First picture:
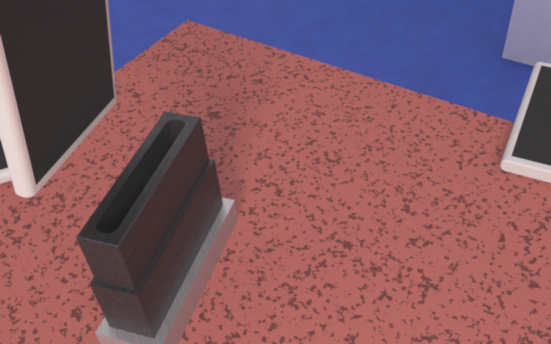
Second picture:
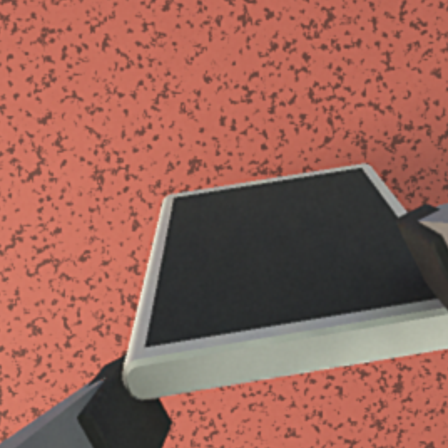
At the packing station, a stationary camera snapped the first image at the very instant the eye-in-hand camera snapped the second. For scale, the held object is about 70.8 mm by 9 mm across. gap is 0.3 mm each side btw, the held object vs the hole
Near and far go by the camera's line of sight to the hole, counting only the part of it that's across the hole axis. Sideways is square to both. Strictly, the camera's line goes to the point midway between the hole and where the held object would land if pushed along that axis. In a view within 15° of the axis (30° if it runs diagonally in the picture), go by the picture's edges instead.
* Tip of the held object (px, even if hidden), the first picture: (70, 143)
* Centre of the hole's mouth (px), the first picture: (143, 171)
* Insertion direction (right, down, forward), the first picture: [0.07, 0.72, 0.69]
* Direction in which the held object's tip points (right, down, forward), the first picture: [-0.11, 0.70, 0.71]
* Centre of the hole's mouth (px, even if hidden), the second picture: (282, 284)
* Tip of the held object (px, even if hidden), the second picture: (269, 191)
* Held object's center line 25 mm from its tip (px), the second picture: (274, 215)
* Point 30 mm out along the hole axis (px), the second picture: (284, 308)
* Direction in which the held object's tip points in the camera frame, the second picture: [-0.09, -0.34, 0.94]
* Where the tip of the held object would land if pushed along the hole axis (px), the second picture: (269, 188)
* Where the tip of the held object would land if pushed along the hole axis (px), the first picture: (76, 157)
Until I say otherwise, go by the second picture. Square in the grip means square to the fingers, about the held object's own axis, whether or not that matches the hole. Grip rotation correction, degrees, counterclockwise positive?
+18°
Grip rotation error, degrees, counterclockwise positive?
-18°
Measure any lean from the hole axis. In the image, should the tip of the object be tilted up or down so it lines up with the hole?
down
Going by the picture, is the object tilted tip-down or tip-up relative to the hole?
tip-up
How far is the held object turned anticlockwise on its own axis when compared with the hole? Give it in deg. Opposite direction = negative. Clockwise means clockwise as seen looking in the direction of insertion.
-1
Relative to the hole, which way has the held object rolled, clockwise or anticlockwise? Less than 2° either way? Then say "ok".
ok
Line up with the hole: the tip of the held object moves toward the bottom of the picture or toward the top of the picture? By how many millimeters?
Down, 34.1 mm
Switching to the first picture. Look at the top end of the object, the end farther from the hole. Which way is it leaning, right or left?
Right
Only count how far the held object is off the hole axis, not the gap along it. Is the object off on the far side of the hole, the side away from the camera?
Yes
